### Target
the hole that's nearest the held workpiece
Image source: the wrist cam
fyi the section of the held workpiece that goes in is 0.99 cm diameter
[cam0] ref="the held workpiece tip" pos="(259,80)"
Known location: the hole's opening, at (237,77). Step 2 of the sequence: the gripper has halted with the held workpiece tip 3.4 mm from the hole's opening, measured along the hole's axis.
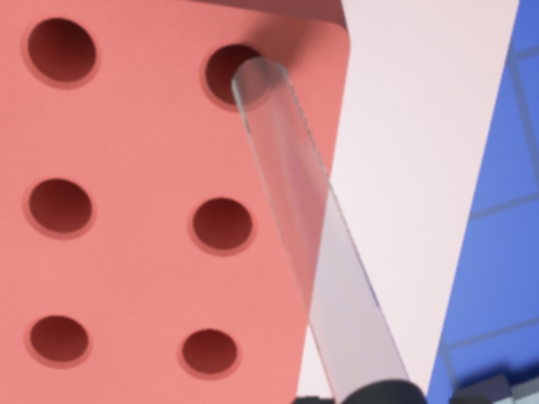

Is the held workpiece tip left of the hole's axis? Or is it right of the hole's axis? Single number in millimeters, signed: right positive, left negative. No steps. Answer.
4
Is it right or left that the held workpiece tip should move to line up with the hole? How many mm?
left, 4 mm
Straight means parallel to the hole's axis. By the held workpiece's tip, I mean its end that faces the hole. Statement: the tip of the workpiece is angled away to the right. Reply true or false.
false
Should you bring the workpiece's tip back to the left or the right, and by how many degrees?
The right, 13°
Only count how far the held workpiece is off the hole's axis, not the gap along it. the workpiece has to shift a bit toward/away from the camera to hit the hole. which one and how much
away, 1 mm
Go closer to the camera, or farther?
Farther.
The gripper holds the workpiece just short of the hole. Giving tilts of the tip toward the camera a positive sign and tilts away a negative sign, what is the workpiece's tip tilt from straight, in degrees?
+13°
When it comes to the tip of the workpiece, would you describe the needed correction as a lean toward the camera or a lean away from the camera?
Away
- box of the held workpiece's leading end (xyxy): [234, 57, 284, 101]
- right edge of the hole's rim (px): (269,80)
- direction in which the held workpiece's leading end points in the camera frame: [-0.30, -0.69, 0.66]
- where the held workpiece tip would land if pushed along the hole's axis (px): (259,73)
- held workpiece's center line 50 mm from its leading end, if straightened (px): (253,205)
